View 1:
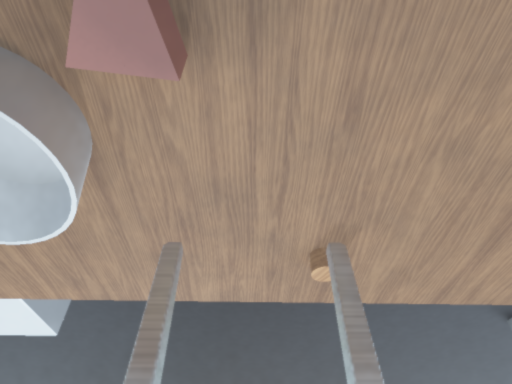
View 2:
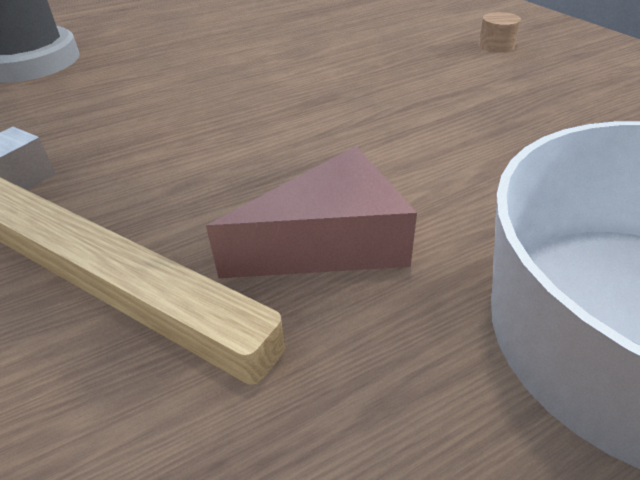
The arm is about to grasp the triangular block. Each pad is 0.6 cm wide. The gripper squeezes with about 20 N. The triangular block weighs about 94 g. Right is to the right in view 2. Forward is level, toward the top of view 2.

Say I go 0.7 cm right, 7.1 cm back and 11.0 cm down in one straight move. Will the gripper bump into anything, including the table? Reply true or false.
false
